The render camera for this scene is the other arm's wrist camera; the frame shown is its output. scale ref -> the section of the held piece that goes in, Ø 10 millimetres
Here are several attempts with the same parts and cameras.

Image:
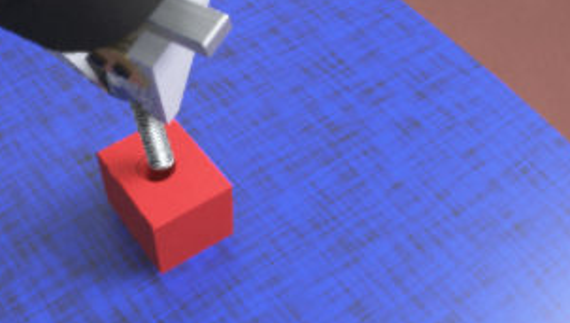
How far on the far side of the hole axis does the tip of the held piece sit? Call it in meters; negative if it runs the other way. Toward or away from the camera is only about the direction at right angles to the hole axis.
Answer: 0.000
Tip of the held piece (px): [161, 161]
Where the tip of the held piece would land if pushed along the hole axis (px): [162, 165]
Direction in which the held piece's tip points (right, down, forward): [0.13, 0.53, 0.84]

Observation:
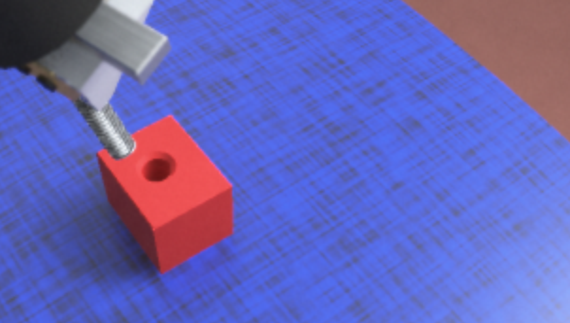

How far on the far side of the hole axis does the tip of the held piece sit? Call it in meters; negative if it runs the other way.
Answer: -0.011
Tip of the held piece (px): [123, 150]
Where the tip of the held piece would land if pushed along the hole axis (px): [132, 194]
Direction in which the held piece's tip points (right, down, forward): [0.35, 0.51, 0.79]

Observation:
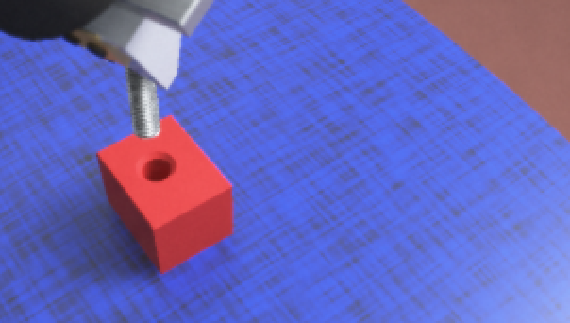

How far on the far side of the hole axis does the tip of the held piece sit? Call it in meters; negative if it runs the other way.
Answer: -0.001
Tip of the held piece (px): [146, 130]
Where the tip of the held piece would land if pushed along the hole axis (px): [153, 170]
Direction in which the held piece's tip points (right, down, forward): [-0.01, 0.53, 0.85]

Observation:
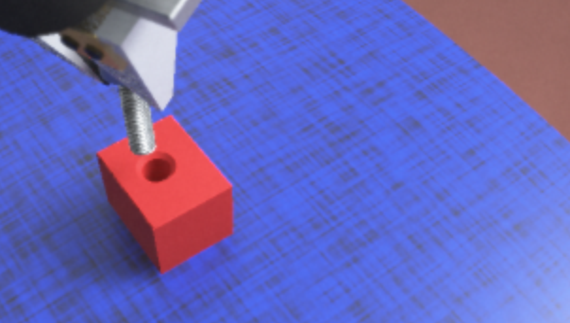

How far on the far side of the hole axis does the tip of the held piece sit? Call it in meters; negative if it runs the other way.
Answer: 0.001
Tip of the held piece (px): [142, 146]
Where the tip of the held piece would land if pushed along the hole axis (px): [146, 166]
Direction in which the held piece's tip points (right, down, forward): [0.02, 0.50, 0.87]

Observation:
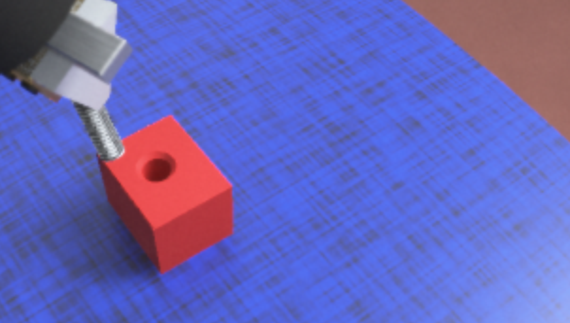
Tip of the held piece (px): [112, 153]
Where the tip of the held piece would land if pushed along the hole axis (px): [117, 173]
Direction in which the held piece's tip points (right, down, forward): [0.26, 0.61, 0.75]

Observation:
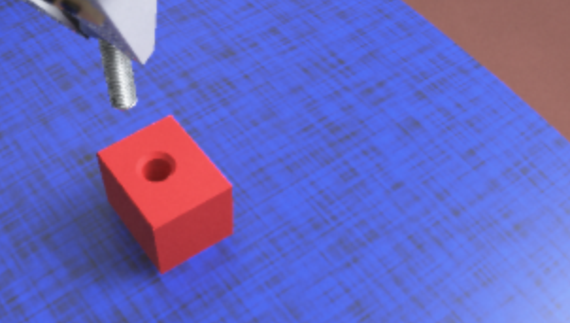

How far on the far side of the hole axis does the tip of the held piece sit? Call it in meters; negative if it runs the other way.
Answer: 0.011
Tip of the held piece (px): [123, 100]
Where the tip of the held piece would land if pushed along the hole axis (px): [132, 148]
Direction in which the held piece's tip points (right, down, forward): [0.00, 0.44, 0.90]

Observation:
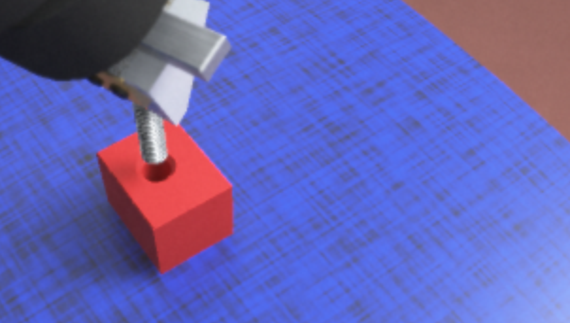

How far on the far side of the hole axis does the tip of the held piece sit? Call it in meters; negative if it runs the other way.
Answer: 0.000
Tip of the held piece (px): [154, 154]
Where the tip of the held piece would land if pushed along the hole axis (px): [156, 166]
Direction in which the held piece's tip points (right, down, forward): [0.00, 0.44, 0.90]

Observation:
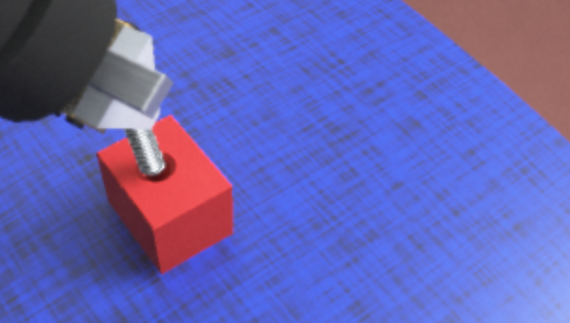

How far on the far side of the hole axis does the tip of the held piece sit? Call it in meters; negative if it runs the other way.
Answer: -0.001
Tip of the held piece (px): [152, 166]
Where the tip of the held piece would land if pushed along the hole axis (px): [153, 170]
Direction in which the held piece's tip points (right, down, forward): [0.18, 0.54, 0.82]
